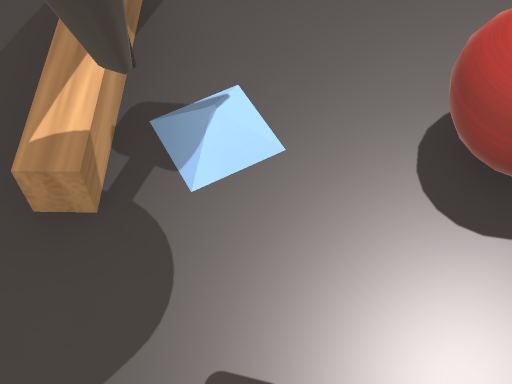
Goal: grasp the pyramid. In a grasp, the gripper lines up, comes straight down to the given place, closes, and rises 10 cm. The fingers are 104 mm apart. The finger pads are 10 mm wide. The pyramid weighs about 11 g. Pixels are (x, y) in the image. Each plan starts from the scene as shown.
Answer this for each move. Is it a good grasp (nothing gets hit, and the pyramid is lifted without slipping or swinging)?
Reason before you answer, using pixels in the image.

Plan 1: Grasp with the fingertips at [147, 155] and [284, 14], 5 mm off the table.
Way in: clear.
The fingers overlap it by 7 mm from their tips.
They meet a corner or a slope.
That's too steep for friction to hold.
Answer: No.

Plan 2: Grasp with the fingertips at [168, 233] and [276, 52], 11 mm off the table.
Way in: clear.
The fingers overlap it by 4 mm from their tips.
They meet a corner or a slope.
That's too steep for friction to hold.
Answer: No.
